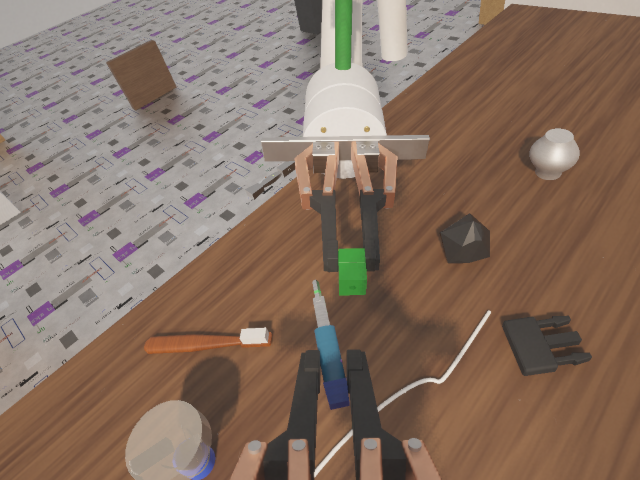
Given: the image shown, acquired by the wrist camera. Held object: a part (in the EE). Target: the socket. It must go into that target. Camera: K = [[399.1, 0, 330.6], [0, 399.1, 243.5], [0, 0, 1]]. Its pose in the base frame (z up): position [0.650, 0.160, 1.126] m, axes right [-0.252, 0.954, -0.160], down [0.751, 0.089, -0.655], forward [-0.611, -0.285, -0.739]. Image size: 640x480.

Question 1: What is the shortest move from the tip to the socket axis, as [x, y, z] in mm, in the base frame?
[-5.4, 18.8, -15.0]
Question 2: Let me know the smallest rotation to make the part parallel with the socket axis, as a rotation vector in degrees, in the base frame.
[0, -1, -10]
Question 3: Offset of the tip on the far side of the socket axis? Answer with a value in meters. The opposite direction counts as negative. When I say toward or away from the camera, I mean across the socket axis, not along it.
-0.012
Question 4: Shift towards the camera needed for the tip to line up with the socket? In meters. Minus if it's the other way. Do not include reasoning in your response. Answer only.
-0.012
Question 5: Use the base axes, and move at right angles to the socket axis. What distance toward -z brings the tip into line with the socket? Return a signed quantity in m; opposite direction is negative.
+0.015
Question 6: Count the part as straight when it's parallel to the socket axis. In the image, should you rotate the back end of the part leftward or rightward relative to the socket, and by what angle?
Leftward, 10°
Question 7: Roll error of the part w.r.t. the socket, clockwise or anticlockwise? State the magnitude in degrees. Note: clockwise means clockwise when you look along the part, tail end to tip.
Hard to tell from this view: probably between 19° clockwise and 46° anticlockwise. I'd look again from closer, or from another side.
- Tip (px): (315, 280)
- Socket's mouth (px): (352, 287)
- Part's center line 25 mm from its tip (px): (322, 319)
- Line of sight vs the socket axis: 56°
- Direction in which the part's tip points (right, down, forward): [-0.18, -0.74, 0.64]
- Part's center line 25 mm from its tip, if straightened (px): (314, 320)
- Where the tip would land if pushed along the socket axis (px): (315, 276)
